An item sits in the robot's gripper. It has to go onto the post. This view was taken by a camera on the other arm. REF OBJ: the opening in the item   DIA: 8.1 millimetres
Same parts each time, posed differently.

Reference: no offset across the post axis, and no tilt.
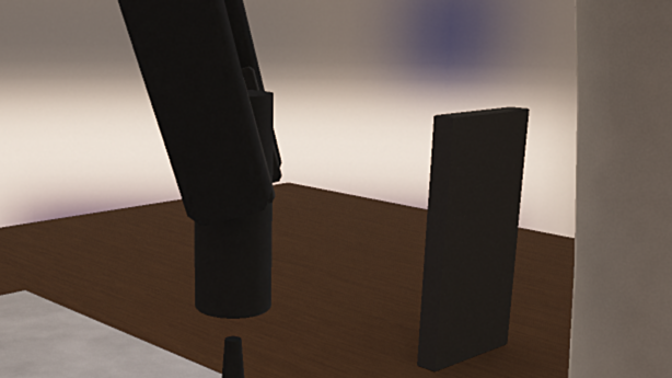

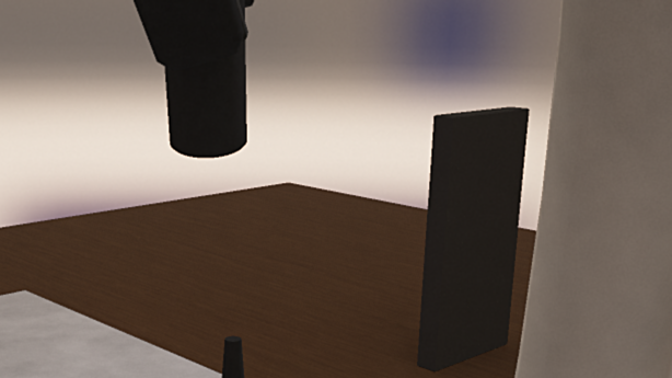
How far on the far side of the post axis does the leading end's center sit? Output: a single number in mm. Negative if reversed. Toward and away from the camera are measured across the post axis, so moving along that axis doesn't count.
+3.6
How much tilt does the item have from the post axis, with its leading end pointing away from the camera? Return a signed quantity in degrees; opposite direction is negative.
+15
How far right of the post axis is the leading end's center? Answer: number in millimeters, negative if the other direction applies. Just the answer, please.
-3.2
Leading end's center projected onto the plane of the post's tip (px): [209, 330]
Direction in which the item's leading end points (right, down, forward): [0.03, 0.85, 0.53]
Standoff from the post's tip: 26.1 mm
